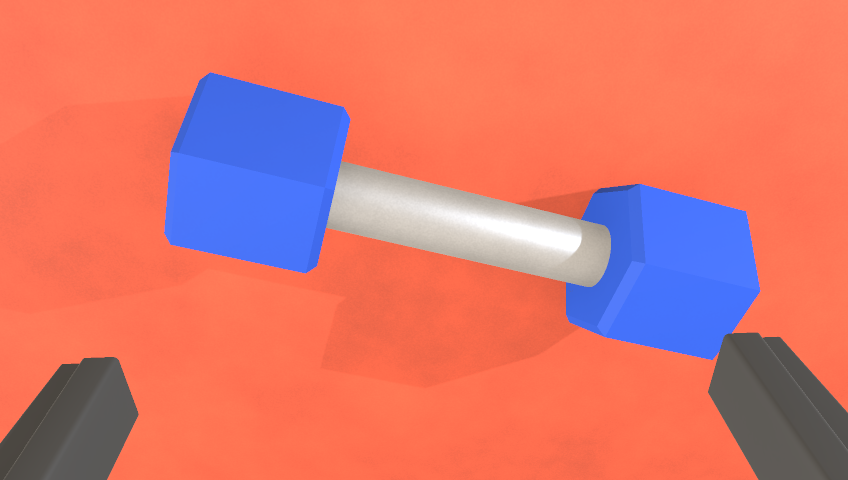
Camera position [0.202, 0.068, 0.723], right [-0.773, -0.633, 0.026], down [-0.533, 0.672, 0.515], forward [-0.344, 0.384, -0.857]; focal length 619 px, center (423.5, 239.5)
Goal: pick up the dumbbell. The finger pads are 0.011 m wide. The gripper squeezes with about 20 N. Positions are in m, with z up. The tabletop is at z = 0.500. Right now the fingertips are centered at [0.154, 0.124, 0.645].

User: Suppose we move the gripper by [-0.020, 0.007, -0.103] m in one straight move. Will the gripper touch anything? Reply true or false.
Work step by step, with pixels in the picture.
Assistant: Path of the gripper's tip: [423, 374] to [447, 194]
Height above the table: 0.145 m to 0.041 m
After 0.092 m, a finger hits the dumbbell at [285, 230].
Answer: true

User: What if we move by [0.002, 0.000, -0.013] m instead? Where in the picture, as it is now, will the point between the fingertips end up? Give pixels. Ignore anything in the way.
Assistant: [413, 321]

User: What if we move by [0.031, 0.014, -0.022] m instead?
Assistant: [250, 262]
